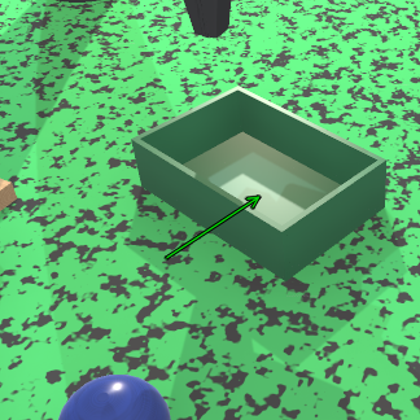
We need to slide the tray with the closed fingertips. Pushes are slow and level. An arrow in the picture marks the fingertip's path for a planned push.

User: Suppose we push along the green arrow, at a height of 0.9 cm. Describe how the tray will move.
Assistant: It slides, and turns counterclockwise by about 20° (seen from above).
